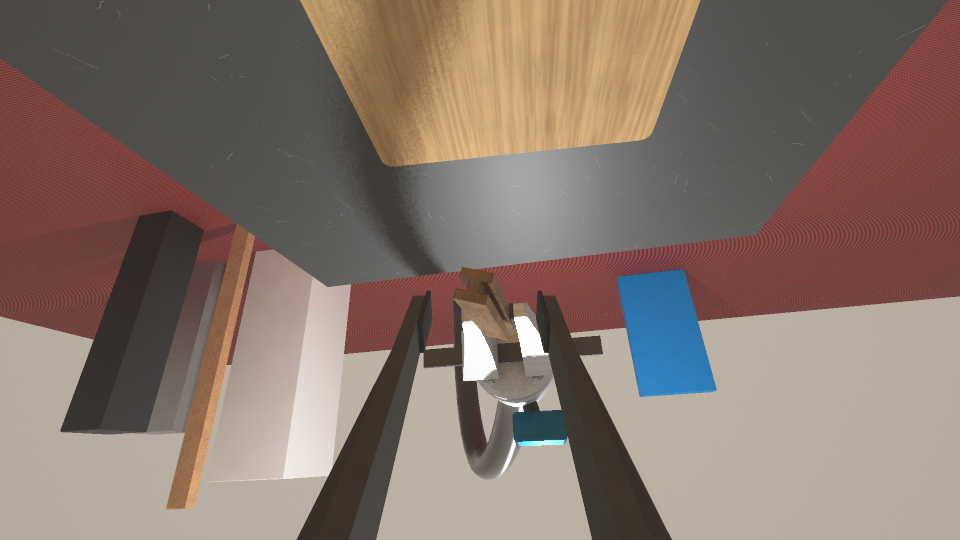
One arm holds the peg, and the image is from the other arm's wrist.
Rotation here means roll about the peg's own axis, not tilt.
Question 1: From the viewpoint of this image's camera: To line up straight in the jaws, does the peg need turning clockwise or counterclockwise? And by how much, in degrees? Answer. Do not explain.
18 degrees counterclockwise
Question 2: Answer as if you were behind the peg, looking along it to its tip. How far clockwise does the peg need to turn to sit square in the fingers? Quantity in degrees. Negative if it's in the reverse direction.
18
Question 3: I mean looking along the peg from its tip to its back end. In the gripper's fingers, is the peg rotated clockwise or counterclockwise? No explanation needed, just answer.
Clockwise
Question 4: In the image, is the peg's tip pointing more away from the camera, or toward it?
Toward
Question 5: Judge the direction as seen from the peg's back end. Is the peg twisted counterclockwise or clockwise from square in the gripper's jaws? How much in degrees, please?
18 degrees counterclockwise
